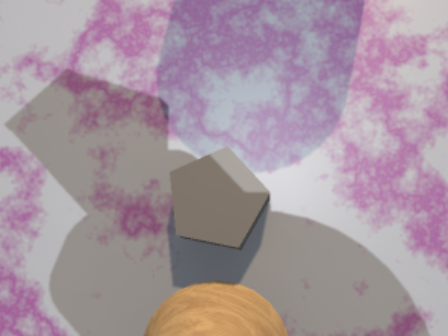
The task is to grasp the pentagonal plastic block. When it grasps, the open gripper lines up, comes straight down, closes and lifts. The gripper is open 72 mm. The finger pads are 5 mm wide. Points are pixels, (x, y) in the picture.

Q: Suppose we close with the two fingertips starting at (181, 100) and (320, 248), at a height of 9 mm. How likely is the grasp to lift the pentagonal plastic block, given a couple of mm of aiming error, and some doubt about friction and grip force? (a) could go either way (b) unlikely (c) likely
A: a
